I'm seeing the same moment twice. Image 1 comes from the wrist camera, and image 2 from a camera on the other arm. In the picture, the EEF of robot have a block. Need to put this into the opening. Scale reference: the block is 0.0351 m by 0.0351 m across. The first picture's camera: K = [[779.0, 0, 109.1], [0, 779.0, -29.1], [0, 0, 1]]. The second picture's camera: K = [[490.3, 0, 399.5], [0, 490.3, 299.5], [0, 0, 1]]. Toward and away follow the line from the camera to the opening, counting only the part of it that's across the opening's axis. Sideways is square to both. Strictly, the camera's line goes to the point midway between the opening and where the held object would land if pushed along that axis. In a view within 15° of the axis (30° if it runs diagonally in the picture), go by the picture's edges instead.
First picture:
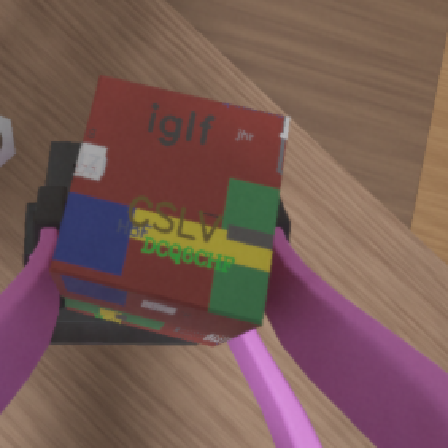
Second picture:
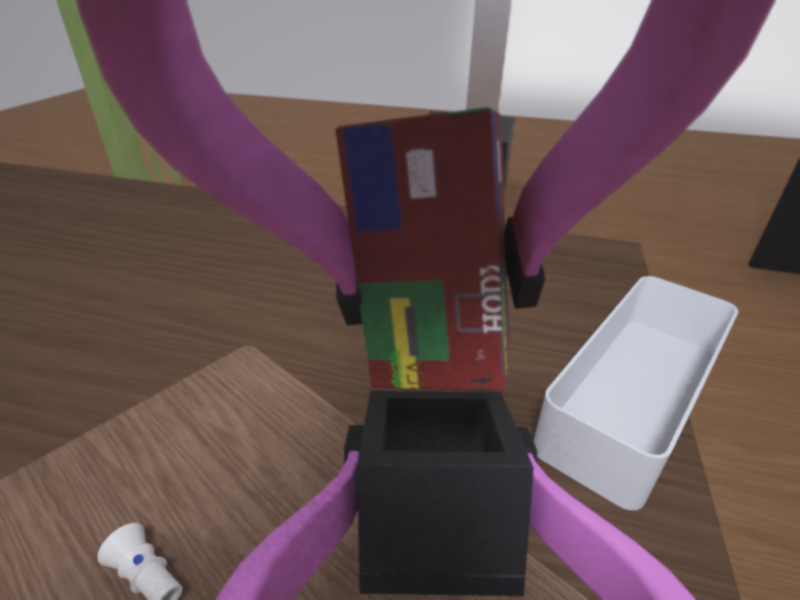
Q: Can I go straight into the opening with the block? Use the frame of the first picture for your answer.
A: No. Tilt the block's rear end 3.1 degrees right and 6.9 degrees farther from the camera, pivoting on its tip. Turn it 13.5 degrees counterclockwise, as seen from its rear end. Move the block 7.4 mm left and 10.1 mm farther from the camera. Then guide it straight in.
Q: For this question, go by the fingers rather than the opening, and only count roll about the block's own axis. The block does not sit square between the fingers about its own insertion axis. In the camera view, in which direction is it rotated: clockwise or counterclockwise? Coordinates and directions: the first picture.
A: Clockwise
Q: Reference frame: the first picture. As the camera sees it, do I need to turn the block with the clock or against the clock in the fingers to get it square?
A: against
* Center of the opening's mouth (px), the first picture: [135, 227]
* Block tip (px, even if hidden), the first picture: [154, 252]
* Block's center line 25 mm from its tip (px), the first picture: [160, 234]
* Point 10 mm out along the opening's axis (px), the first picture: [141, 218]
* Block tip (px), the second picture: [446, 361]
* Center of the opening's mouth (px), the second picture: [439, 422]
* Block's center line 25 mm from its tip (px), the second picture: [439, 279]
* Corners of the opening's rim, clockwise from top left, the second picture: [387, 397], [486, 398], [505, 452], [382, 451]
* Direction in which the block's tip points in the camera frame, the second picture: [0.11, 0.95, 0.30]
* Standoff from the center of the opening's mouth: 26.1 mm
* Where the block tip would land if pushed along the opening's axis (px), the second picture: [444, 442]
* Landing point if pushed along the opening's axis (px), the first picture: [139, 274]
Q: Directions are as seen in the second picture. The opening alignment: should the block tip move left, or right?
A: Left
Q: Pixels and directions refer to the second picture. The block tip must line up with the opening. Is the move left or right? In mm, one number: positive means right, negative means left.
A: -1.6
